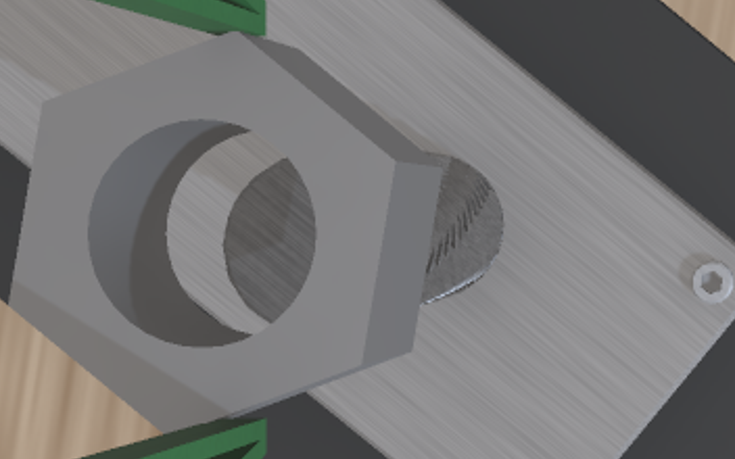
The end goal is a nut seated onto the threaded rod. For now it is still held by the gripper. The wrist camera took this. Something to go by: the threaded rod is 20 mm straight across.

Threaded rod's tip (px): (312, 246)
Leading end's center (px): (269, 232)
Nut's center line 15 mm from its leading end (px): (210, 233)
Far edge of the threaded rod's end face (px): (228, 259)
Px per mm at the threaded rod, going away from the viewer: 9.4
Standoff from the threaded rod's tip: 11.6 mm
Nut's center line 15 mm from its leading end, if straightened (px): (210, 241)
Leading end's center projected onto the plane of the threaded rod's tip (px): (308, 227)
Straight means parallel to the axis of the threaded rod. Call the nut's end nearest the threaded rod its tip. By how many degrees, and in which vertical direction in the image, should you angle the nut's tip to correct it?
2.7° up
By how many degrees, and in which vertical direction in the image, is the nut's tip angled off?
2.7° down
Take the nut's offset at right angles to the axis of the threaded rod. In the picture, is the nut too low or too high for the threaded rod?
It's too high in the picture.
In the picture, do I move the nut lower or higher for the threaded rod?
Move it lower in the picture.
